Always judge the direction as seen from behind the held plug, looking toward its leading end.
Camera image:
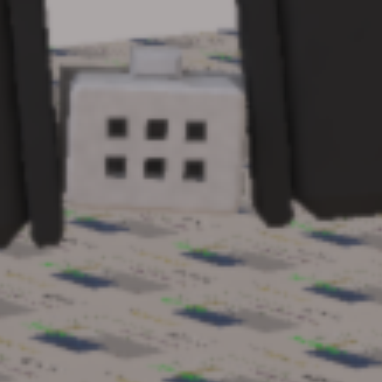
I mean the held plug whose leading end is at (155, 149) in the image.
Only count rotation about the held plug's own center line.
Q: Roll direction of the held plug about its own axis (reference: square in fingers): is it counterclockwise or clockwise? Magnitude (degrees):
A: Counterclockwise, 8°
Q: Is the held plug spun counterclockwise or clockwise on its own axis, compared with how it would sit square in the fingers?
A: Counterclockwise
